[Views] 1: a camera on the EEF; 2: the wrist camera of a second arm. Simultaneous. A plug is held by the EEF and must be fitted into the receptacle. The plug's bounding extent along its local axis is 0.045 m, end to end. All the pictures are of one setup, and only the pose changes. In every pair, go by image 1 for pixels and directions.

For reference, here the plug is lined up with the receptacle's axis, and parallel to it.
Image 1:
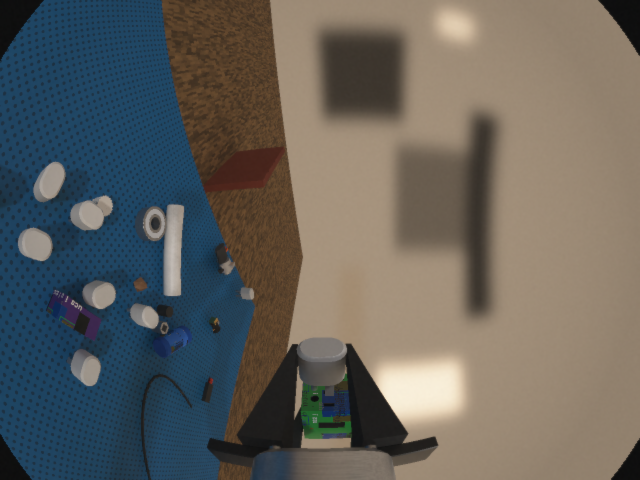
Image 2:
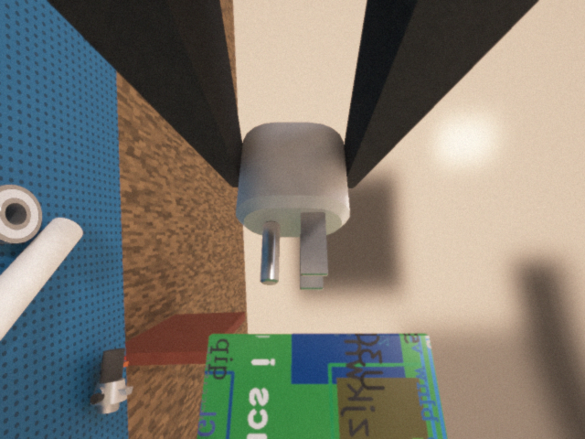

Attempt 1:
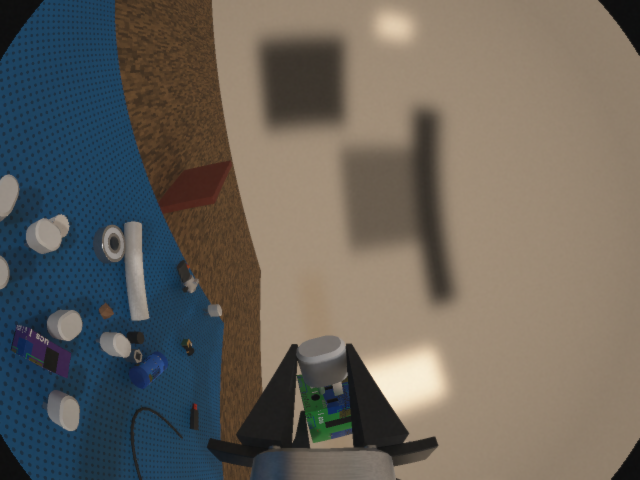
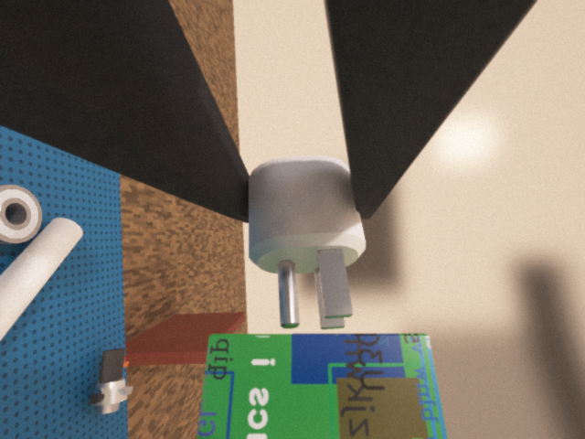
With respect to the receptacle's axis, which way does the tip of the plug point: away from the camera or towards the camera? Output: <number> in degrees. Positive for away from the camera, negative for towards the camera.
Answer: -2

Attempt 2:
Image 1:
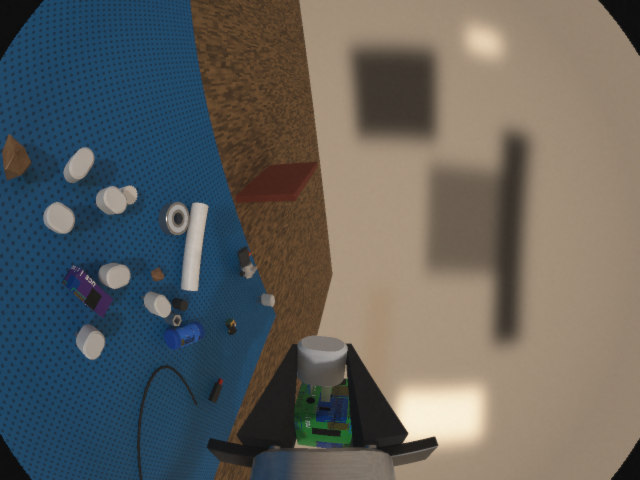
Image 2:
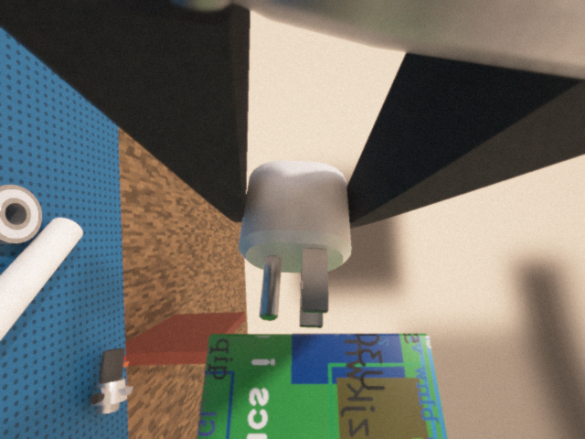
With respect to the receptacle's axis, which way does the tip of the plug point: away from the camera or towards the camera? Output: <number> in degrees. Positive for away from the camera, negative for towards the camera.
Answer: -7
